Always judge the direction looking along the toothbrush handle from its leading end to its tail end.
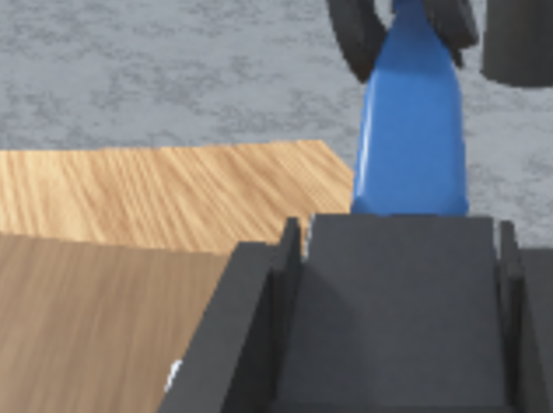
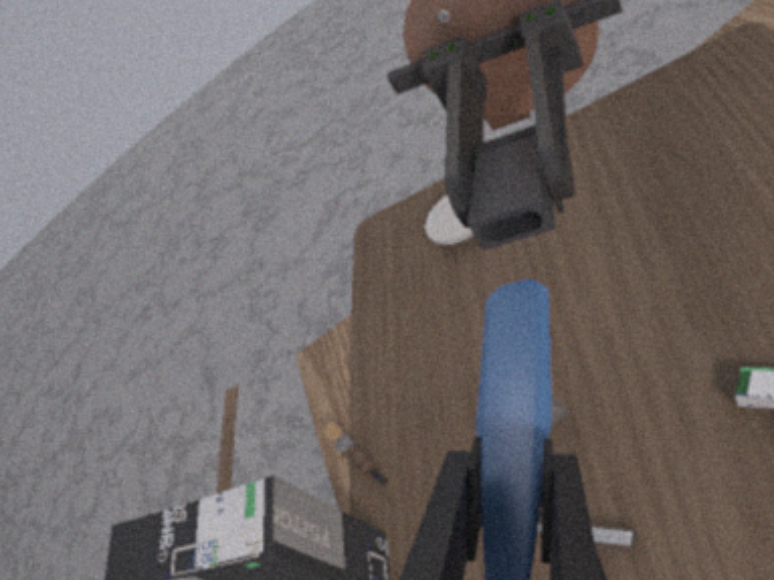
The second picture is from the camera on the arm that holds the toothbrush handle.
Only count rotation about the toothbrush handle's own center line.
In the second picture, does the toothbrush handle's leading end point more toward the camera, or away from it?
away
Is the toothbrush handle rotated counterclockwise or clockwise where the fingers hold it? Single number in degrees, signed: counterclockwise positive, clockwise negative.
-19.6
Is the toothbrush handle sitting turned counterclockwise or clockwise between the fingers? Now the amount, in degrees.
clockwise, 19.6°
